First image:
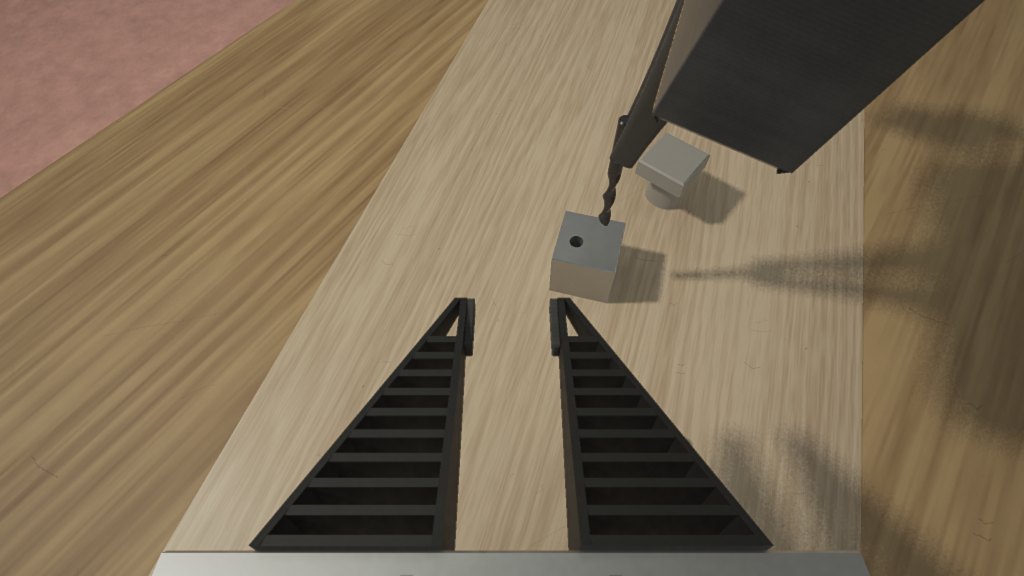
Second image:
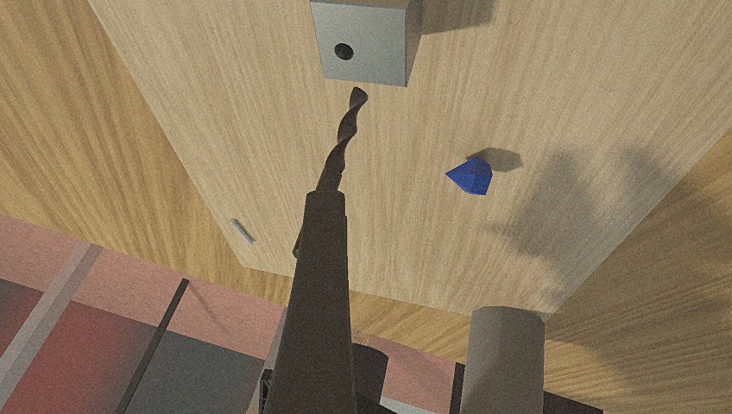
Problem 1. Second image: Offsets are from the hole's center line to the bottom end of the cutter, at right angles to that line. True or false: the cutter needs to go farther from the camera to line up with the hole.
True
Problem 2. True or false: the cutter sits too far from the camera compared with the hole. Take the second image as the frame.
False
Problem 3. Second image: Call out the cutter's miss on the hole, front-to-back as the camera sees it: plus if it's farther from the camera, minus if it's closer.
-4.5 mm
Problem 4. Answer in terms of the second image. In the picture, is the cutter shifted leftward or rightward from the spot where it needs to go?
It's shifted rightward.
